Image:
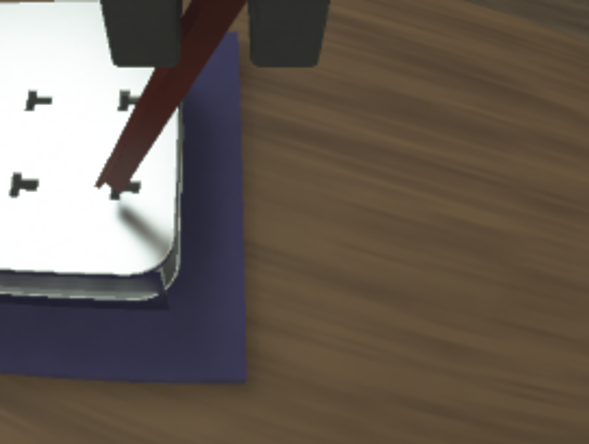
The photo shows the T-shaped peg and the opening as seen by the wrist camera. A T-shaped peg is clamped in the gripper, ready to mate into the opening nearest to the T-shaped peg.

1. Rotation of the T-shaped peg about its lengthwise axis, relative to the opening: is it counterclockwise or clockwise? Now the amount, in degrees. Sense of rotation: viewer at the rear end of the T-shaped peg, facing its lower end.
Clockwise, 22 degrees

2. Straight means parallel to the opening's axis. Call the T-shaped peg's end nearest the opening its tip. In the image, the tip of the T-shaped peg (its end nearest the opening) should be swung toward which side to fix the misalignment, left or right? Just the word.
right

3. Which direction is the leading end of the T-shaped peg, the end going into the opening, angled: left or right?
left

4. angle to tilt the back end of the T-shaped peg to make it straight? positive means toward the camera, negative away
-11°

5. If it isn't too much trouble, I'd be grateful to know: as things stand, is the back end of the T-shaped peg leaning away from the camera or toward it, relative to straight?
Toward
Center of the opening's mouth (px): x=125, y=186
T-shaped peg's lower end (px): x=112, y=182
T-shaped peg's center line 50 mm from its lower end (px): x=170, y=82
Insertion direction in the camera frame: [0.00, 0.58, 0.82]
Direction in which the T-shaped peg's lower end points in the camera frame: [-0.35, 0.47, 0.81]
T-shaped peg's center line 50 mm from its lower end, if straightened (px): x=76, y=54
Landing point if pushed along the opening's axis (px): x=115, y=195
